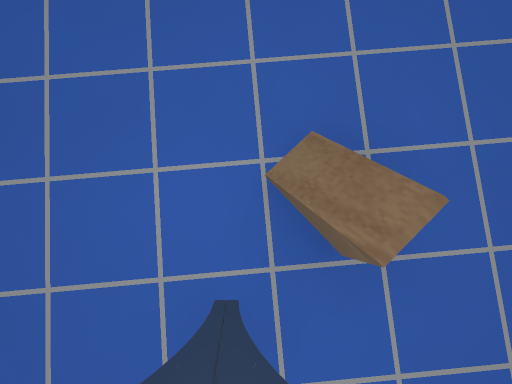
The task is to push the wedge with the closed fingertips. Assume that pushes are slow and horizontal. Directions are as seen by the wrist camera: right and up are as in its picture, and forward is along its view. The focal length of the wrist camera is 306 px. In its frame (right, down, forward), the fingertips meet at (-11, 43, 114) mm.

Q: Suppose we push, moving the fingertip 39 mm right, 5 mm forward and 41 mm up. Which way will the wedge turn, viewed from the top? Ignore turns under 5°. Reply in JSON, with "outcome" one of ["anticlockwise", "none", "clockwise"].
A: {"outcome": "clockwise"}
